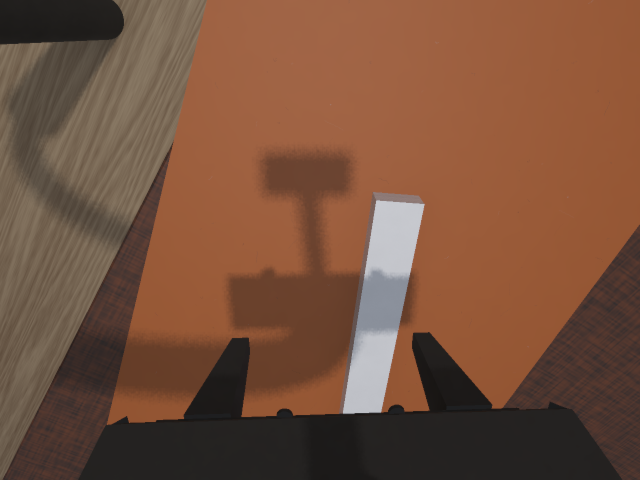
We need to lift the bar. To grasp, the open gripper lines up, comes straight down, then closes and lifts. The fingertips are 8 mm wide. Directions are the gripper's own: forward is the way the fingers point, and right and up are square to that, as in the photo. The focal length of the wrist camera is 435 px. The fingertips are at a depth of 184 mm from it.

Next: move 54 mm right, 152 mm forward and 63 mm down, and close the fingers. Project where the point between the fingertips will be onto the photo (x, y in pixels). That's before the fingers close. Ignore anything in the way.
[388, 281]

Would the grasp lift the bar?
Yes

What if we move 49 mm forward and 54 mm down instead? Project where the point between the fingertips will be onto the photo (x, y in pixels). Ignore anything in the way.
[326, 362]

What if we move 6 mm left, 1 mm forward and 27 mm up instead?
[316, 286]

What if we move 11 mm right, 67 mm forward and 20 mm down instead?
[343, 294]

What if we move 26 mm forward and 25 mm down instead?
[328, 348]
